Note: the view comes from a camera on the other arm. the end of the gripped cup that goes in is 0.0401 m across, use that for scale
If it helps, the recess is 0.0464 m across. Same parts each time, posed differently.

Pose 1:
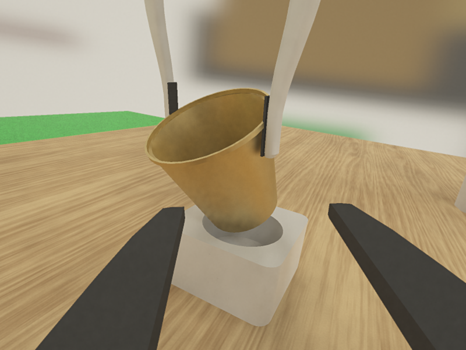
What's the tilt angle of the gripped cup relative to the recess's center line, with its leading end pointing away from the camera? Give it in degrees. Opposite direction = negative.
23
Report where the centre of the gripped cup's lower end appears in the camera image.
(242, 204)
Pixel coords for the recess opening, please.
(242, 223)
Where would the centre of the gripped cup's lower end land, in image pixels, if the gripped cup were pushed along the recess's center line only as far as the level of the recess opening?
(240, 220)

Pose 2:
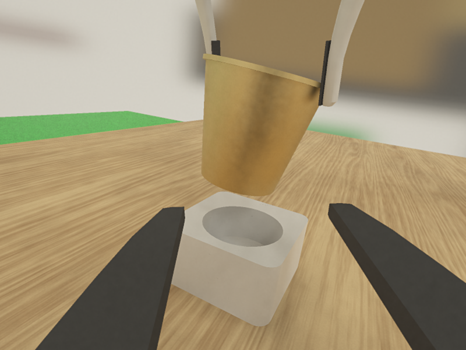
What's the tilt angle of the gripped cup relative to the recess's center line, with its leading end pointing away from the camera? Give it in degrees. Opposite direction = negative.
0
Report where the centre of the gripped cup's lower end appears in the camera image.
(237, 179)
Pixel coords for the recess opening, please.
(242, 223)
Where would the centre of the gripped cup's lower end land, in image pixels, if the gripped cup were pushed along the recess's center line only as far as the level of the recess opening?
(232, 224)

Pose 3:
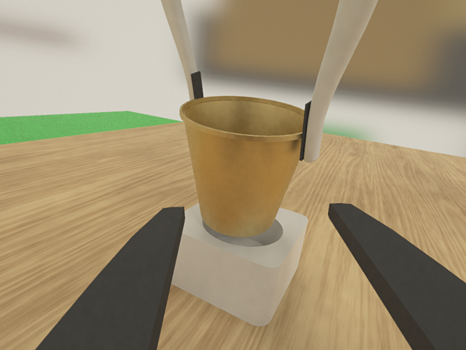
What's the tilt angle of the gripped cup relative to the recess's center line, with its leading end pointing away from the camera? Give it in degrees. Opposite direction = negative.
10
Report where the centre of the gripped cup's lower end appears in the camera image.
(237, 212)
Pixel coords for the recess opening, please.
(242, 223)
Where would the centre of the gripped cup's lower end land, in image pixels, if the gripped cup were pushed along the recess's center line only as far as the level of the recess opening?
(235, 227)

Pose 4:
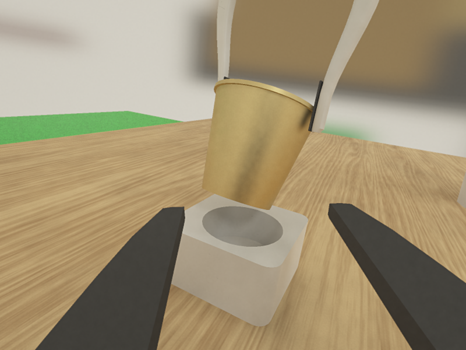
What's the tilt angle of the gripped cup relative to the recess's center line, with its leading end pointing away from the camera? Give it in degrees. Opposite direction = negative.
-19
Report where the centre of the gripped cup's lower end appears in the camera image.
(235, 198)
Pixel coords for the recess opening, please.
(242, 223)
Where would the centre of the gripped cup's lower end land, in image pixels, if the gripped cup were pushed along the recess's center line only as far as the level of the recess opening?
(232, 221)

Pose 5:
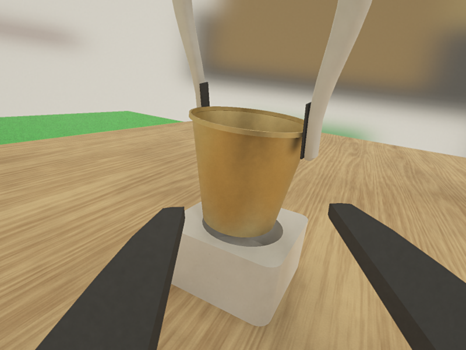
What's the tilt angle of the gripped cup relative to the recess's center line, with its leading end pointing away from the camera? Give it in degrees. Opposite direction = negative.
3
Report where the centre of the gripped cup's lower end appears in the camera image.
(238, 216)
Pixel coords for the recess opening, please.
(242, 223)
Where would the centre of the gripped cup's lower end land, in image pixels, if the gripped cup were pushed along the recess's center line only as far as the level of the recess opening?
(237, 224)

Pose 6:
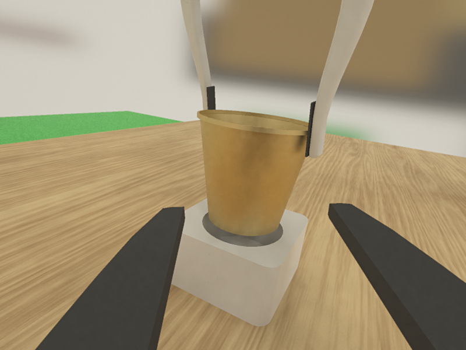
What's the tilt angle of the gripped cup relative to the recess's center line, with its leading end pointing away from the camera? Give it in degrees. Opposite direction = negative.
0
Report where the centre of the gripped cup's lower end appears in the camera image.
(243, 217)
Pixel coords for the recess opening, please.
(242, 223)
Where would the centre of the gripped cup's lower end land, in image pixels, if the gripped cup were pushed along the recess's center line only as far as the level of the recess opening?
(242, 223)

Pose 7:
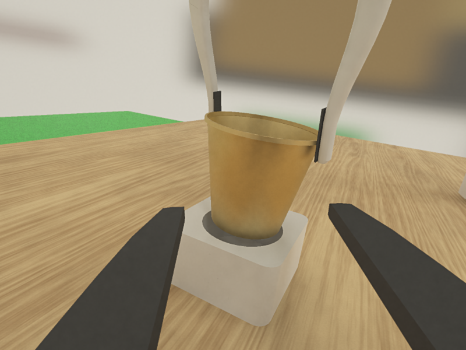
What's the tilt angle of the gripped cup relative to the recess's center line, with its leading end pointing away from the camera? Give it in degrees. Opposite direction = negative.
2
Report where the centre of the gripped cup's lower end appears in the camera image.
(245, 219)
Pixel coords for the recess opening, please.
(242, 223)
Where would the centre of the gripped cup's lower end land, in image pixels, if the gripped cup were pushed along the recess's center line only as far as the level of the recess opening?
(245, 222)

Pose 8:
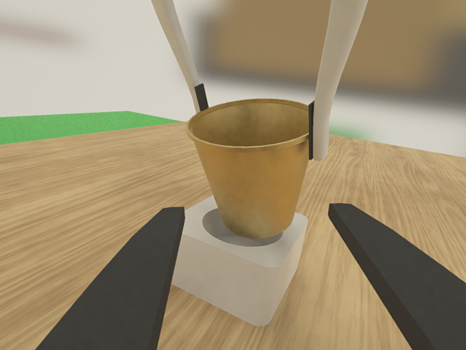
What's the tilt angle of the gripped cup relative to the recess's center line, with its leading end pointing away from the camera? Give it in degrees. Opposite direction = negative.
15
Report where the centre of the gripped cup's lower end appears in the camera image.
(257, 212)
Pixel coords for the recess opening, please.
(242, 223)
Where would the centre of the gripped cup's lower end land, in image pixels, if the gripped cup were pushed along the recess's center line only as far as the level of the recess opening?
(255, 225)
